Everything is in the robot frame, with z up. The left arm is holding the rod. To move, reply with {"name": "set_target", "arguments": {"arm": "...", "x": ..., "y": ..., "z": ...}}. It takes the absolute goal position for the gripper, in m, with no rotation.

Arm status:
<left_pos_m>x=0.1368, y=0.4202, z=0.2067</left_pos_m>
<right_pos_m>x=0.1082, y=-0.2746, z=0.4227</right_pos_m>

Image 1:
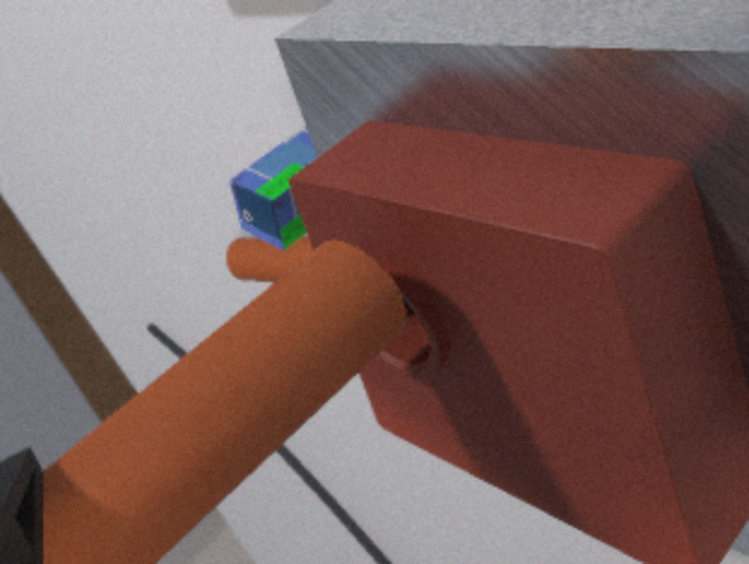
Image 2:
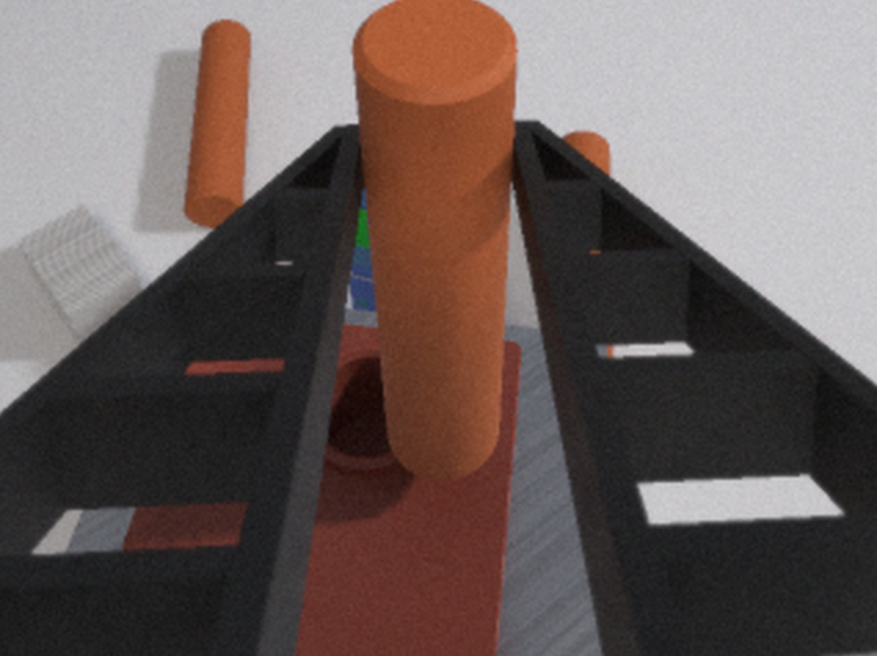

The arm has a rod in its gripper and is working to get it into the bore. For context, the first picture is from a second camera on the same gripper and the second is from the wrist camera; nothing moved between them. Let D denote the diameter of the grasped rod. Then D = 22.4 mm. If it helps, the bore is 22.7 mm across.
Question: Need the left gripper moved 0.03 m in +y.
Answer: {"name": "set_target", "arguments": {"arm": "left", "x": 0.1368, "y": 0.4502, "z": 0.2067}}
